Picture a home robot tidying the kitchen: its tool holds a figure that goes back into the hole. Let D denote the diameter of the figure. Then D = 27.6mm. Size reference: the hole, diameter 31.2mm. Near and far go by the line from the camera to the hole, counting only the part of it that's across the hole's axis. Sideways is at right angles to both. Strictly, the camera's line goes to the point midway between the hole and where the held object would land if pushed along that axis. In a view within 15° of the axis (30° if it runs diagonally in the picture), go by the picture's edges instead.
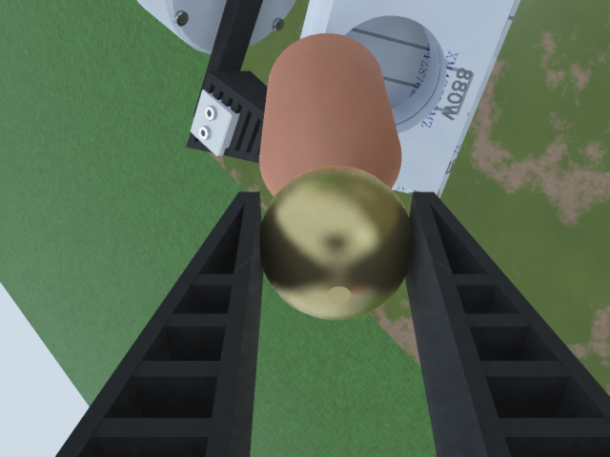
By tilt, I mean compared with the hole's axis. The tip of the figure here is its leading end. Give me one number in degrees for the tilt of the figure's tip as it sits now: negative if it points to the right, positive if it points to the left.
-5°
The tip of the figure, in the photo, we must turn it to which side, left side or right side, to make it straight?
left
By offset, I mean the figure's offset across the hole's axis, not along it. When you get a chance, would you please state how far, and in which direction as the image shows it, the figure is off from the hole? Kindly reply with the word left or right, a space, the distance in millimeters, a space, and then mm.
left 15 mm
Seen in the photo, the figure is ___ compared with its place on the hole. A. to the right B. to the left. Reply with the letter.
B
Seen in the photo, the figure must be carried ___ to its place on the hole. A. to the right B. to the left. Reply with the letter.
A
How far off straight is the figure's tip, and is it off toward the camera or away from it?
6°, toward the camera
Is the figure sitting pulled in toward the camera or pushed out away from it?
Pulled in toward the camera, 8 mm.
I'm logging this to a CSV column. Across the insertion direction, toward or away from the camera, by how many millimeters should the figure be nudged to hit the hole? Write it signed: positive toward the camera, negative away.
-8
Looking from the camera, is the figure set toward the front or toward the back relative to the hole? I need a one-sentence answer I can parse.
It is set toward the front.
